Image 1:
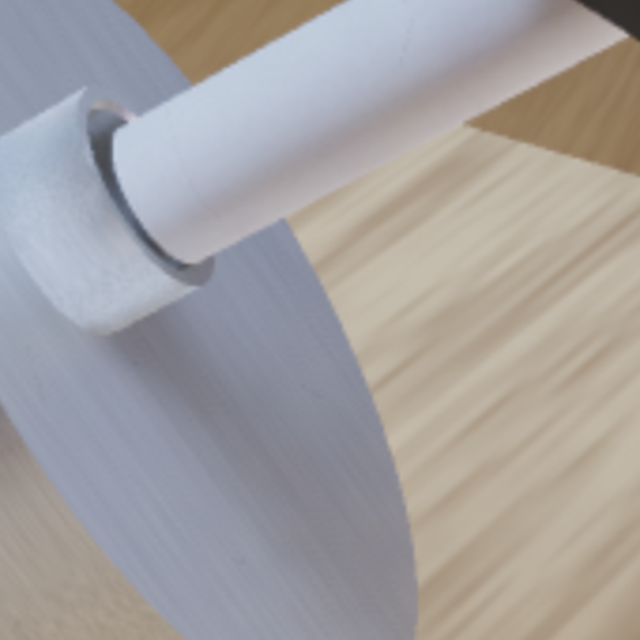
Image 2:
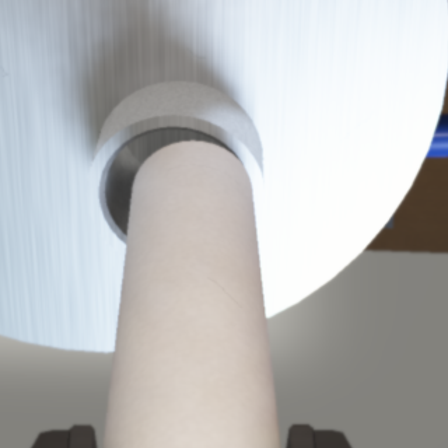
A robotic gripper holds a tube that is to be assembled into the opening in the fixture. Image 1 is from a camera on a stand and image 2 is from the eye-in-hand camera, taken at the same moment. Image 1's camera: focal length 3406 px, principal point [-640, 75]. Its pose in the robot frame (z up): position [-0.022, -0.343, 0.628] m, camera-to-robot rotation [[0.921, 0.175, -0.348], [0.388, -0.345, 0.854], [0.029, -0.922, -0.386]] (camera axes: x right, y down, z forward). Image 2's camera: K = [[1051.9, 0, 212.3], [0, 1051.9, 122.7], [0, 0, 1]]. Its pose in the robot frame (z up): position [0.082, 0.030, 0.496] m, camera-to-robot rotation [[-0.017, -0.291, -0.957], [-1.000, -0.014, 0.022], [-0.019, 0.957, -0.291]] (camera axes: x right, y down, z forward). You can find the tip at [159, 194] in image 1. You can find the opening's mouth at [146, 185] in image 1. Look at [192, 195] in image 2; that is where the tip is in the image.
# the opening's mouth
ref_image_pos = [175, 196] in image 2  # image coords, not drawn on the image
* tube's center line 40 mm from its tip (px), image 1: [451, 36]
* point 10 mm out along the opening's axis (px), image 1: [216, 145]
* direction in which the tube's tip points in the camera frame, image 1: [-0.69, 0.47, 0.55]
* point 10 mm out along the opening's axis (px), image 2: [171, 229]
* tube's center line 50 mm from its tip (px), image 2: [191, 418]
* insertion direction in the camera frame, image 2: [0.03, -0.42, 0.91]
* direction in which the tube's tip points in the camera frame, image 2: [-0.02, -0.42, 0.91]
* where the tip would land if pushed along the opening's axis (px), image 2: [193, 190]
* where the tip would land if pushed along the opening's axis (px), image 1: [147, 201]

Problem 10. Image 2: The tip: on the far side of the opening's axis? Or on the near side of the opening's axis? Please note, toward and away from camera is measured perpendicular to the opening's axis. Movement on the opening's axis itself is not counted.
near side

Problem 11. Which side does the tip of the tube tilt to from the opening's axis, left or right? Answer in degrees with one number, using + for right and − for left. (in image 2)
-2

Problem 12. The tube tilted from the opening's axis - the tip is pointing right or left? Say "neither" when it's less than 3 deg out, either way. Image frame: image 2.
neither

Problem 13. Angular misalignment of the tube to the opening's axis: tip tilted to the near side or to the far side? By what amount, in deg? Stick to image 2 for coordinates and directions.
0 deg

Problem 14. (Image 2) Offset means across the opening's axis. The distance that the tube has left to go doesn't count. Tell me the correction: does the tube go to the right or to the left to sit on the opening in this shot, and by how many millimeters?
To the left, 3 millimeters

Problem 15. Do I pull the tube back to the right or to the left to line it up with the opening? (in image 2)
left
